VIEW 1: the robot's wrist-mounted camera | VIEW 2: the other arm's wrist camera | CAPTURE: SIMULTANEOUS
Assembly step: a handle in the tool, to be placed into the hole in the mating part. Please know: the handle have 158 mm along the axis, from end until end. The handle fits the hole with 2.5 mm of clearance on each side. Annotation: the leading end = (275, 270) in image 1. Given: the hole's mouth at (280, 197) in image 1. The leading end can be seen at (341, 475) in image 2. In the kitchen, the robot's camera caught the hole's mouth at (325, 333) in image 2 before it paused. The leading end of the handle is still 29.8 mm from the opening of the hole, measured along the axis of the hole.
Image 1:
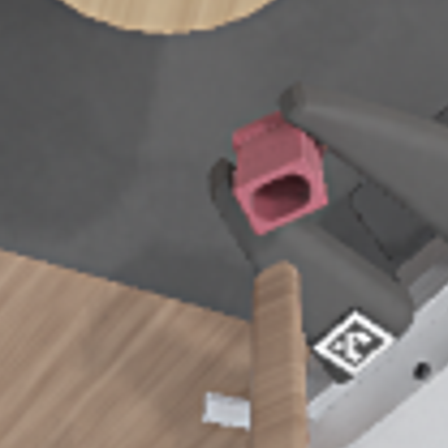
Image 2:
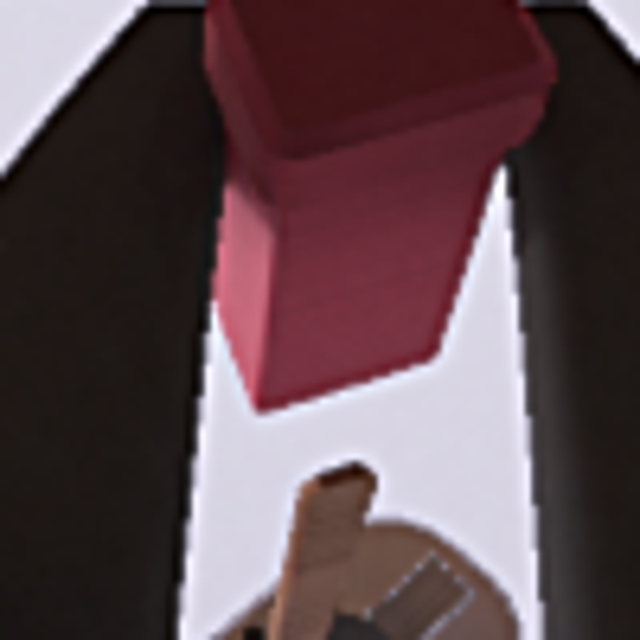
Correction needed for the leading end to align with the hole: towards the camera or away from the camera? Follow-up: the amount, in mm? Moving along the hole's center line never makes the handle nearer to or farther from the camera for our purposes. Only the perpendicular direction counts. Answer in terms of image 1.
Towards, 4.2 mm
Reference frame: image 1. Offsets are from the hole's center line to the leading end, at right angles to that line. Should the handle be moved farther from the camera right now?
No
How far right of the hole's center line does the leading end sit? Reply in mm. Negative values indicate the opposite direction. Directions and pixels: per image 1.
-1.6
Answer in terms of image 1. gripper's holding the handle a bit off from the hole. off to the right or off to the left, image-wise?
to the left
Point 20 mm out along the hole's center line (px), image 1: (282, 230)
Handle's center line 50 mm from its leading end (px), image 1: (278, 405)
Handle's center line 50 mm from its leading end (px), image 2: (306, 605)
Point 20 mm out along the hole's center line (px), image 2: (308, 421)
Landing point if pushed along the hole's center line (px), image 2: (373, 354)
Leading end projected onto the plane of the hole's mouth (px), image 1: (274, 216)
